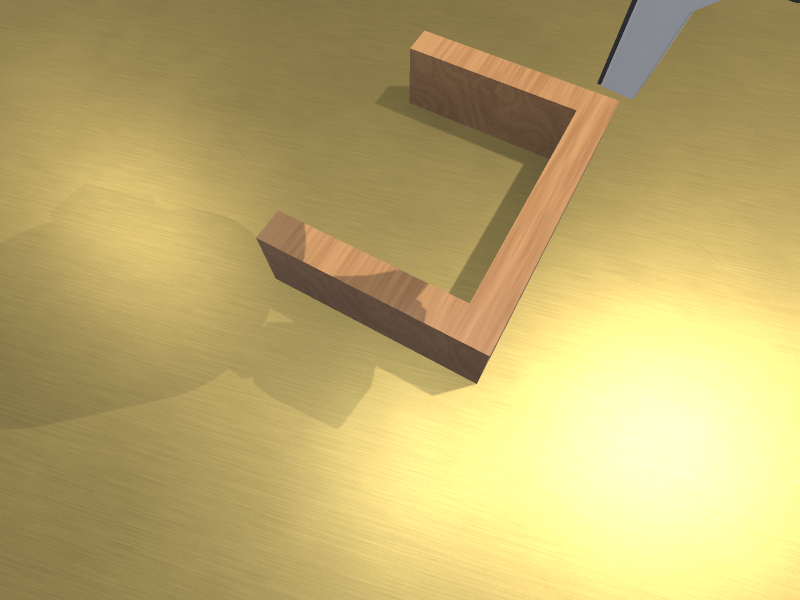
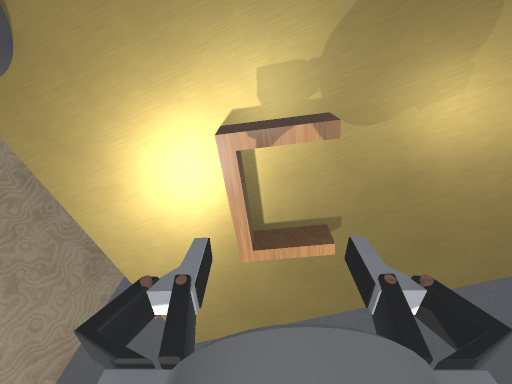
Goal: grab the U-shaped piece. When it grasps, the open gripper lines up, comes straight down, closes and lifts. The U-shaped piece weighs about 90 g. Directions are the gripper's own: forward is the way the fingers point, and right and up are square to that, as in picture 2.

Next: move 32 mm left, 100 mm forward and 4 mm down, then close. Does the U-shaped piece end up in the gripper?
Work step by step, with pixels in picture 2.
Open fingertips: [196, 179] and [276, 178]
Their height above the table: 19 mm
Way in: clear.
The fingers overlap it by 15 mm from their tips.
Width at the pads: 15 mm
Once gripped, the pads press on it head-on.
Weight: about 90 g
Center of mass: [266, 195], 35 mm horizontally from the middle of where it's gripped
The pads can hold that.
Answer: Yes
